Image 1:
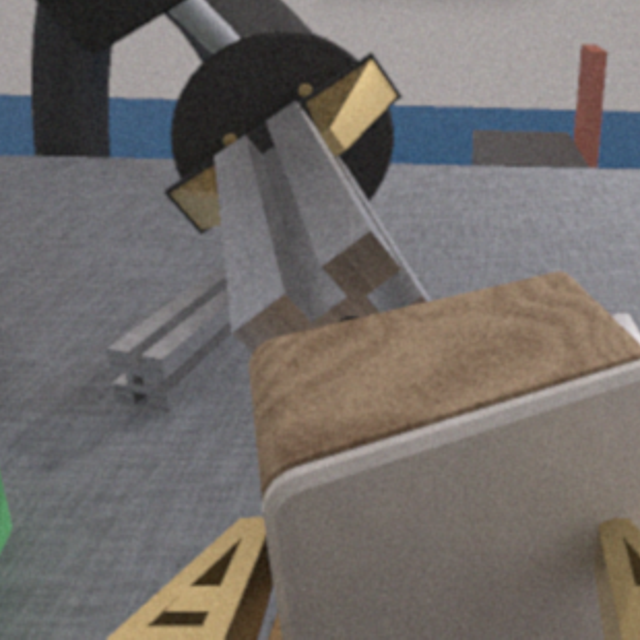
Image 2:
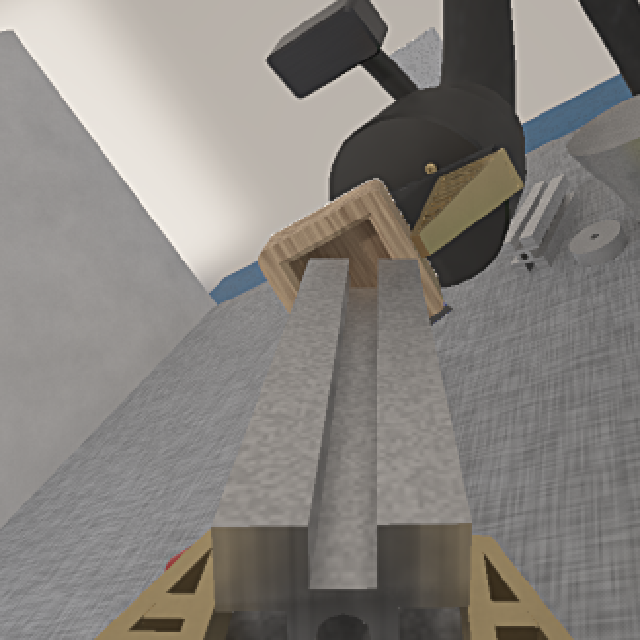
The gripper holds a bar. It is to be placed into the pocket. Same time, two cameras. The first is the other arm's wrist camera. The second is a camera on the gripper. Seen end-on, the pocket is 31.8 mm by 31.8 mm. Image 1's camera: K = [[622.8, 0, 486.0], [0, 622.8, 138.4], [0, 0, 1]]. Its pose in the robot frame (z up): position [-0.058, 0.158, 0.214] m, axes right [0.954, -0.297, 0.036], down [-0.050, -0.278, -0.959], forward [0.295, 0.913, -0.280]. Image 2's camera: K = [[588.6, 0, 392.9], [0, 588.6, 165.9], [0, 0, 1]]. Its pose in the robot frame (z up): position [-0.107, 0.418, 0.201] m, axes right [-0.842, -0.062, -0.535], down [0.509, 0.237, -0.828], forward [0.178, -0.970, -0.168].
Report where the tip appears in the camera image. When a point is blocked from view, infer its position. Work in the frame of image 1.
(349, 330)
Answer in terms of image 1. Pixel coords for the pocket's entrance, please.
(431, 437)
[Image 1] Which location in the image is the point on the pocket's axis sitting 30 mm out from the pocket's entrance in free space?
(383, 327)
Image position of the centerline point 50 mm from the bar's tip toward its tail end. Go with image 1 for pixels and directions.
(307, 223)
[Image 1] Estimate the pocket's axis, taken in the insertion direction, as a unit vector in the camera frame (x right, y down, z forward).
[0.39, 0.30, -0.87]
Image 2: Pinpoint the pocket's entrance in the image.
(351, 282)
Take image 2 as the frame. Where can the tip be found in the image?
(363, 309)
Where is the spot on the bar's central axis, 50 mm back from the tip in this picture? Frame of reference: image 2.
(357, 408)
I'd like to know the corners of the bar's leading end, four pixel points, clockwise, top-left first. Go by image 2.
(309, 258), (416, 258), (415, 358), (311, 359)
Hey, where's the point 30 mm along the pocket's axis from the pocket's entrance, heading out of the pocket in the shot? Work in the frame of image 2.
(345, 319)
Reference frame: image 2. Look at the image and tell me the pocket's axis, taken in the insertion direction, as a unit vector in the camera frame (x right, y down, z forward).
[-0.01, -0.16, 0.99]
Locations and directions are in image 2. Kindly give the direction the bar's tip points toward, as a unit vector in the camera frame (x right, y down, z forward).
[-0.03, -0.15, 0.99]
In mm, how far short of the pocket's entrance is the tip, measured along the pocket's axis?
31.1 mm
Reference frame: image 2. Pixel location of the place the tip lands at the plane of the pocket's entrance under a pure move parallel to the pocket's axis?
(367, 272)
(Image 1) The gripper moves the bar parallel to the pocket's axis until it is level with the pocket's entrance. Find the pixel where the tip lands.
(390, 448)
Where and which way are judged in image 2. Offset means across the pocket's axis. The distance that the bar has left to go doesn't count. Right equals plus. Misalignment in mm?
4.9 mm
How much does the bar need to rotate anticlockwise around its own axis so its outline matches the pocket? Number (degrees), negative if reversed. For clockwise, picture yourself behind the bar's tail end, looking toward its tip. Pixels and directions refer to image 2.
30
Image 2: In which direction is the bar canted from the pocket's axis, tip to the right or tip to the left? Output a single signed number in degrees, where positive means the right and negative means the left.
-1
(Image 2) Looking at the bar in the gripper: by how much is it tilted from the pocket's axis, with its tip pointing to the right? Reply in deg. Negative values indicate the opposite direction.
-1
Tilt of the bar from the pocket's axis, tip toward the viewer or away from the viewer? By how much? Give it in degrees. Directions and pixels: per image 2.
0 degrees
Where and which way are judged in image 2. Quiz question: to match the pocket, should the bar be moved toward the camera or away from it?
Away from it
